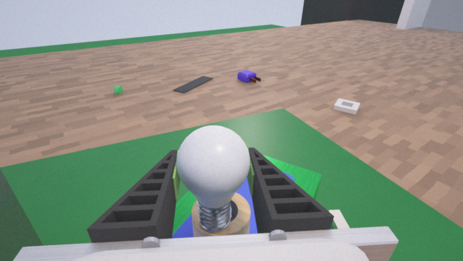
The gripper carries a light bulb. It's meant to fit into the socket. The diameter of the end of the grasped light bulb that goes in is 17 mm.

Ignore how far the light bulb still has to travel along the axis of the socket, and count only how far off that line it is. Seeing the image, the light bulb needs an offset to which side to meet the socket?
The right
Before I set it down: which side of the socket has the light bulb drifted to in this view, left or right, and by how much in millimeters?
Left, 3.4 millimeters
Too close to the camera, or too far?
Too close.
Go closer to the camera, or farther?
Farther.
